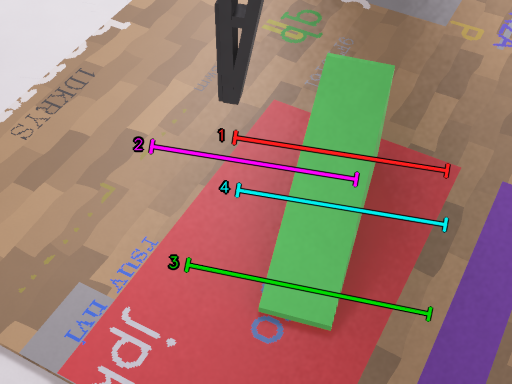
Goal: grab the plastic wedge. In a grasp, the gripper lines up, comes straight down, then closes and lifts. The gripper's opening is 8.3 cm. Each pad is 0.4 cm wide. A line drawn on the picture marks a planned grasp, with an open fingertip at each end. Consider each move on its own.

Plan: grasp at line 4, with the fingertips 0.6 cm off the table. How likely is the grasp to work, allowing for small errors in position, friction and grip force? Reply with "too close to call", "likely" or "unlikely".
likely

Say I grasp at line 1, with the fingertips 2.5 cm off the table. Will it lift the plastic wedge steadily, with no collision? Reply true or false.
true
